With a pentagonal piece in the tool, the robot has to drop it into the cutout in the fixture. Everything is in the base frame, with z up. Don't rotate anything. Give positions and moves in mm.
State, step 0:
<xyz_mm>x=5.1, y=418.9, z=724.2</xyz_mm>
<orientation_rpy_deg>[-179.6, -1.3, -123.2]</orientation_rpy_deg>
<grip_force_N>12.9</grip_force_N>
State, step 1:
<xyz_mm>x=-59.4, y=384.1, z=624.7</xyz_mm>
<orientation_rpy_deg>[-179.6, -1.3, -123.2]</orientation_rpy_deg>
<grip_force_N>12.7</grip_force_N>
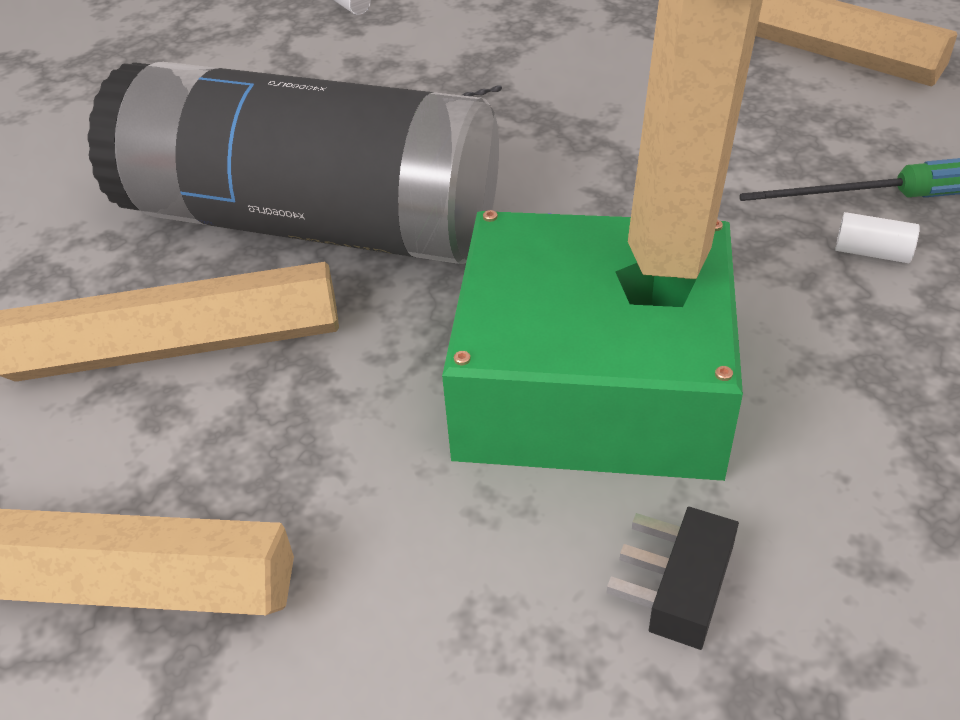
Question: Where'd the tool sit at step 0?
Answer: x=5.1, y=418.9, z=724.2

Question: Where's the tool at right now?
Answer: x=-59.4, y=384.1, z=624.7

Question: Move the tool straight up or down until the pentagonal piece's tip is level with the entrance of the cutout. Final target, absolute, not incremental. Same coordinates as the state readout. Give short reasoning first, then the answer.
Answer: Now at x=-59.4, y=384.1, z=624.7
Move by x=0.0, y=0.0, z=-9.1
x: -59.4 + 0.0 = -59.4
y: 384.1 + 0.0 = 384.1
z: 624.7 - 9.1 = 615.6
Final answer: x=-59.4, y=384.1, z=615.6
